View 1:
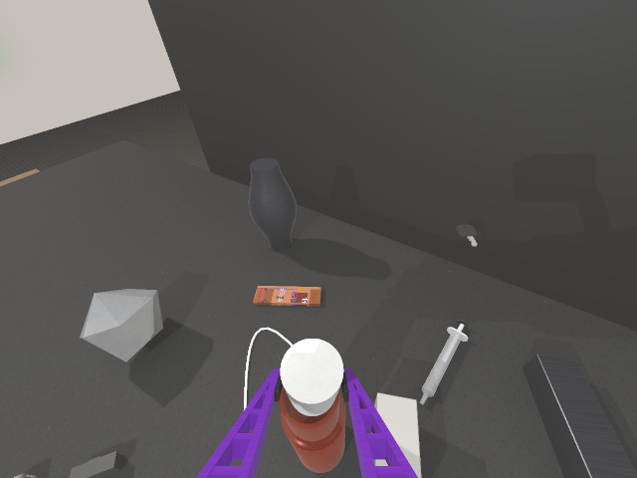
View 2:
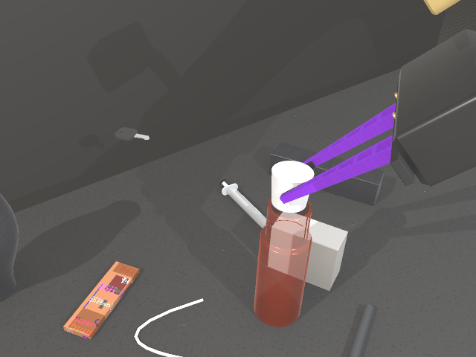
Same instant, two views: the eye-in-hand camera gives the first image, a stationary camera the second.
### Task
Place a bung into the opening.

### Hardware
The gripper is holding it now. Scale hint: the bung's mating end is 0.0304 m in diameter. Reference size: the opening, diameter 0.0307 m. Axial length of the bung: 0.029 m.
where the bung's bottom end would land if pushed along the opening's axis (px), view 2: (288, 203)
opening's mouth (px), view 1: (308, 392)
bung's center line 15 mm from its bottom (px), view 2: (290, 186)
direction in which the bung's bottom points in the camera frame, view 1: [0.00, 0.74, 0.67]
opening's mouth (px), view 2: (289, 205)
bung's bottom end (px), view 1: (312, 389)
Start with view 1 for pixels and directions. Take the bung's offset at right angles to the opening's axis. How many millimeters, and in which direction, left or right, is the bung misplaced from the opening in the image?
2.6 mm, right
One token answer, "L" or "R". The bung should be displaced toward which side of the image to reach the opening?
L
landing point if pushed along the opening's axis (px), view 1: (312, 389)
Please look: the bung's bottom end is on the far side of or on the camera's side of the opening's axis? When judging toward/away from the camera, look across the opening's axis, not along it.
far side
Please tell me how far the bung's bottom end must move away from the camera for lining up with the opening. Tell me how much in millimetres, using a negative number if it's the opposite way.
-0.9
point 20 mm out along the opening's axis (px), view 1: (305, 379)
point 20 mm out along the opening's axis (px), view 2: (292, 185)
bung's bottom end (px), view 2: (288, 202)
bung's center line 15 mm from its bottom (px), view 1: (312, 378)
